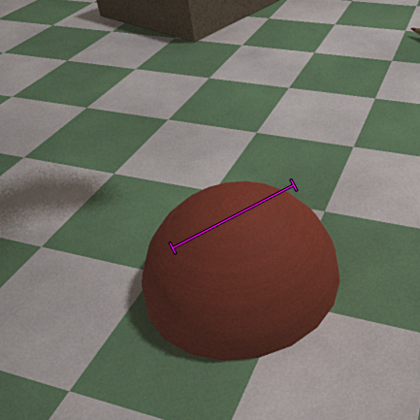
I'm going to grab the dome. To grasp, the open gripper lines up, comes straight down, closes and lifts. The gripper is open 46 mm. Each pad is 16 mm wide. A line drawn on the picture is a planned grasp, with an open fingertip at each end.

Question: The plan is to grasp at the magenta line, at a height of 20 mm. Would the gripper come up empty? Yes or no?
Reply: Yes
